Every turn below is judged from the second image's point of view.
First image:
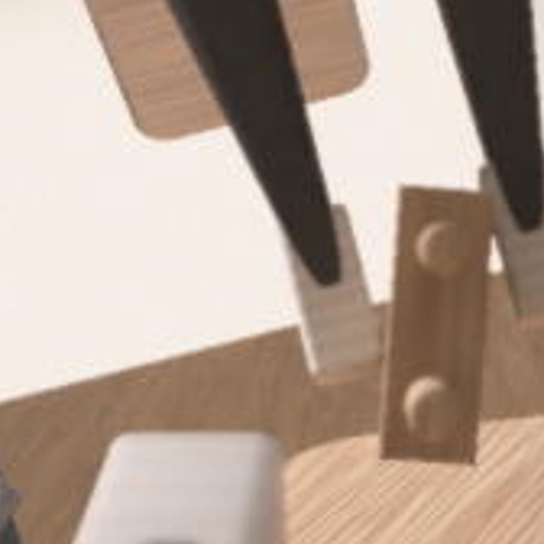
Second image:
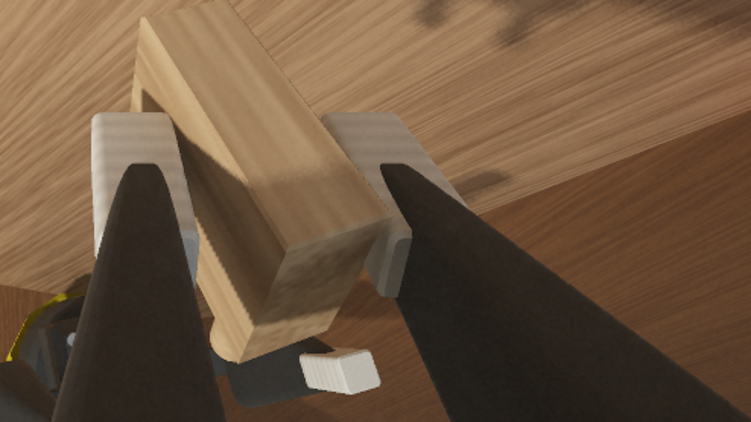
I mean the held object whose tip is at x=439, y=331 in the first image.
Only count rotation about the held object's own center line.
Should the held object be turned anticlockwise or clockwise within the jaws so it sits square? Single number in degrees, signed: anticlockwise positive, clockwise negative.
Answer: -19
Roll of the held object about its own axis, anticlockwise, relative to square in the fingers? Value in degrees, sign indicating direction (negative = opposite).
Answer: +19
